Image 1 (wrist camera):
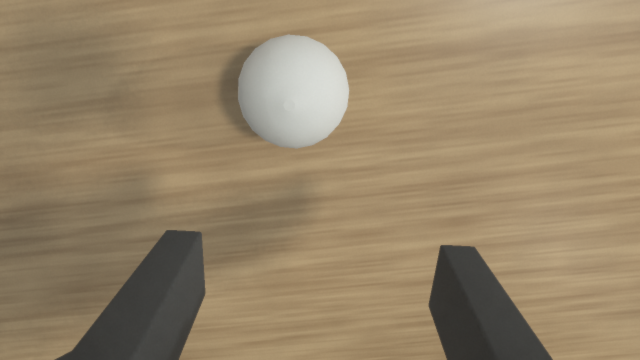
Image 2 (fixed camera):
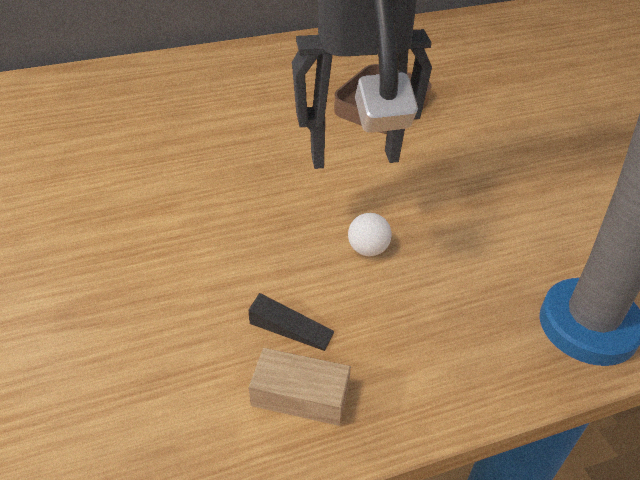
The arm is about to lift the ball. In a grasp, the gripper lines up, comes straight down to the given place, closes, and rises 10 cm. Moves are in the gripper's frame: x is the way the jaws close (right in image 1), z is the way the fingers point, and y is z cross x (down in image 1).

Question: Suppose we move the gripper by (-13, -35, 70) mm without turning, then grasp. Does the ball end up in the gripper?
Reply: Yes.

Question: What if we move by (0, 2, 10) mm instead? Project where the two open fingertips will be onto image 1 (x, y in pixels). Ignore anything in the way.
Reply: (212, 252) and (424, 264)
